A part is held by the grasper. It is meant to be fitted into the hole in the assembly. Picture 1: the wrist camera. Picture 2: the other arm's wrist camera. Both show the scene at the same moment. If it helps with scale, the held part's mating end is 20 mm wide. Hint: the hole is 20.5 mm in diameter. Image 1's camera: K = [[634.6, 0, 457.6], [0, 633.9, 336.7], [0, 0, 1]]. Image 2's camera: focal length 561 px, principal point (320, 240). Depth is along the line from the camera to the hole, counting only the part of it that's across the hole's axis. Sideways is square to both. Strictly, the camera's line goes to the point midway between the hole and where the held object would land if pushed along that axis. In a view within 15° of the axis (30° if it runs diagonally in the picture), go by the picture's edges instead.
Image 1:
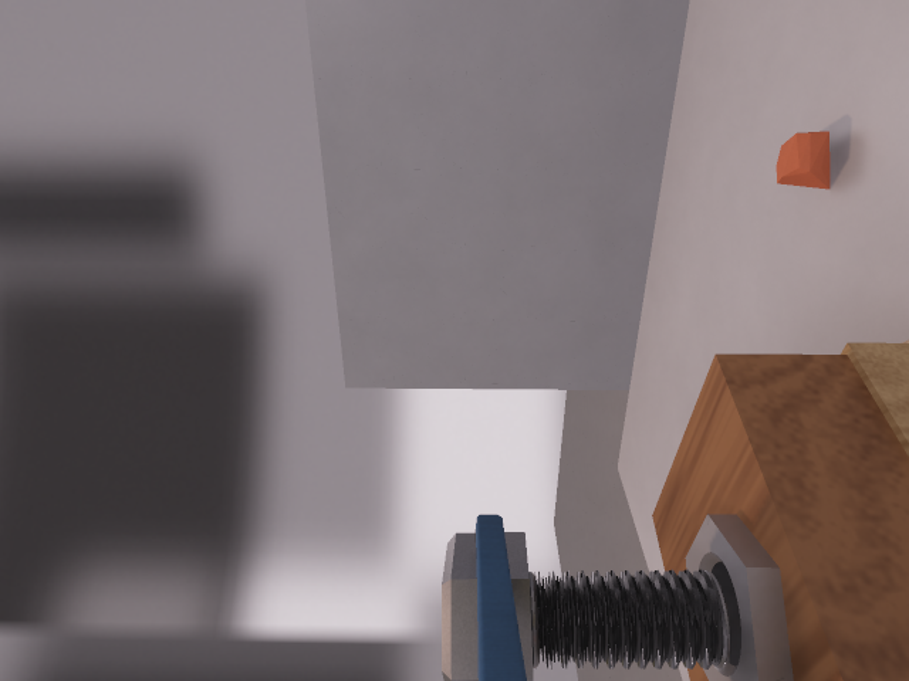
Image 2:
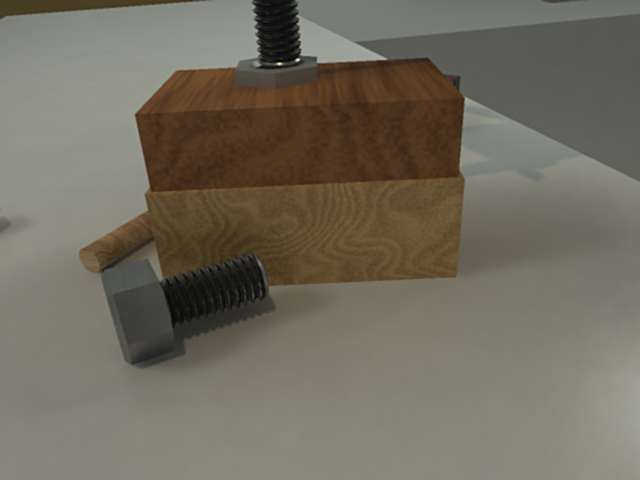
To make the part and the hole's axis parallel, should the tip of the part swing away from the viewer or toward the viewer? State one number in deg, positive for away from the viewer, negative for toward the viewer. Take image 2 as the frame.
-3
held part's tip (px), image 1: (716, 618)
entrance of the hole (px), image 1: (716, 612)
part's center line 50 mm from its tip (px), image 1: (481, 618)
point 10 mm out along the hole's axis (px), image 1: (670, 611)
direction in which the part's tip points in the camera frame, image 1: [1.00, -0.03, -0.06]
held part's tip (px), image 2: (280, 61)
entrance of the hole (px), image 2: (277, 63)
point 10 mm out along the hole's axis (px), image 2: (275, 39)
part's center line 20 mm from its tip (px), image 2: (276, 13)
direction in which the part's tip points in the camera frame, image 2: [0.05, 0.84, 0.54]
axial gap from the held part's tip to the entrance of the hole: 0.7 mm
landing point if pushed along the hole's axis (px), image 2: (280, 62)
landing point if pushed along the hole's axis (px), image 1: (719, 618)

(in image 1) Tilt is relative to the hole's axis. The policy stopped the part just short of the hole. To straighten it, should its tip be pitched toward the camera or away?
Its tip should be pitched away from the camera.
